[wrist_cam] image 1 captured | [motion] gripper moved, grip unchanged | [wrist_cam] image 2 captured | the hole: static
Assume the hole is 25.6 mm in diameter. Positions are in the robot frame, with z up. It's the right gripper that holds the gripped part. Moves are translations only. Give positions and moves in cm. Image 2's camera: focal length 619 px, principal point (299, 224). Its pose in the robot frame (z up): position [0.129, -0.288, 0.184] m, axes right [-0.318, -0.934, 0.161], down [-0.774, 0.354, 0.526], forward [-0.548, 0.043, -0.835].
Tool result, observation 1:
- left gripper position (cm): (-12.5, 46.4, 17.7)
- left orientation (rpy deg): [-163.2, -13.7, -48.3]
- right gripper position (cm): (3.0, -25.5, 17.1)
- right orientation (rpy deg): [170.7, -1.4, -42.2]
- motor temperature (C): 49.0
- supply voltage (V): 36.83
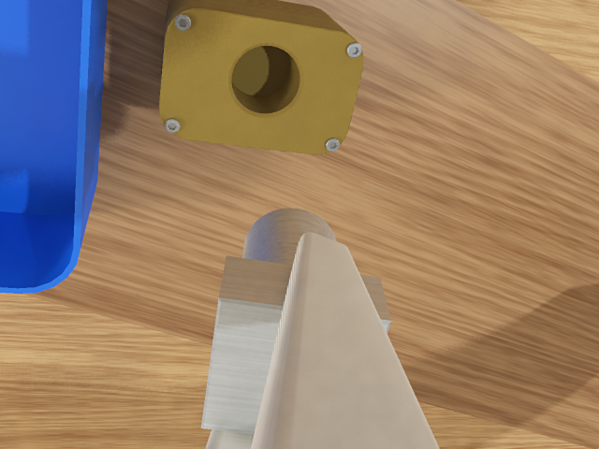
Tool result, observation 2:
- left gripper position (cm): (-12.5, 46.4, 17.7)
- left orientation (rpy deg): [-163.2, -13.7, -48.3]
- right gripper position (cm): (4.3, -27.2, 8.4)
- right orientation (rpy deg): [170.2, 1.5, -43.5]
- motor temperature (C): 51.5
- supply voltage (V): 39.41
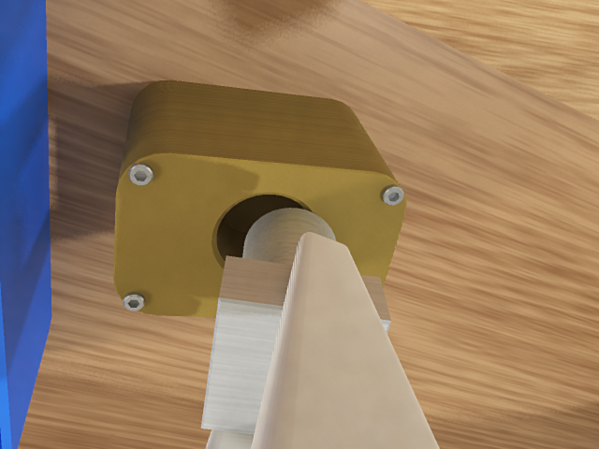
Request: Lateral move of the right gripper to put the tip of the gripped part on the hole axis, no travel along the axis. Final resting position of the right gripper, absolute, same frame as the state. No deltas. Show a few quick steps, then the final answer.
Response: Now at (4.3, -27.2, 8.4)
Move by (0.4, 0.5, 0.0)
x: 4.3 + 0.4 = 4.7
y: -27.2 + 0.5 = -26.7
z: 8.4 + 0.0 = 8.4
So: (4.7, -26.7, 8.4)
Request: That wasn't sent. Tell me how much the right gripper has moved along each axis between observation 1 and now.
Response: (1.3, -1.7, -8.7)
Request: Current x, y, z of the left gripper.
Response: (-12.5, 46.4, 17.7)
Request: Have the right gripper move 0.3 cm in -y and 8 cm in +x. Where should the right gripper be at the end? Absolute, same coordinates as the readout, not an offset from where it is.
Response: (12.3, -27.5, 8.4)
